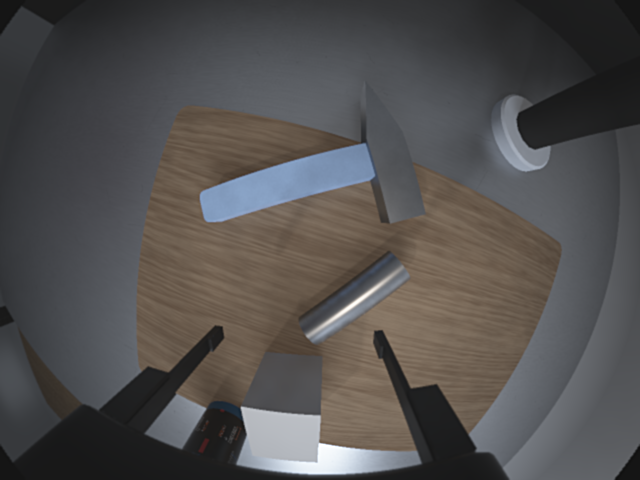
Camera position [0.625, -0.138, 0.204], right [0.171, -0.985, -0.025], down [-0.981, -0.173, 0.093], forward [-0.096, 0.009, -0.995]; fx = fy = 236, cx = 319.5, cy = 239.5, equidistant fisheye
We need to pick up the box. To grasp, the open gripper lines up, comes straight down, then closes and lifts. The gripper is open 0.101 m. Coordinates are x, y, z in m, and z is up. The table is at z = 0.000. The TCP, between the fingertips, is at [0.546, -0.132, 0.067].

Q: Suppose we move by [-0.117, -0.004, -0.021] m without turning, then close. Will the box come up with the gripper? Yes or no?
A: Yes
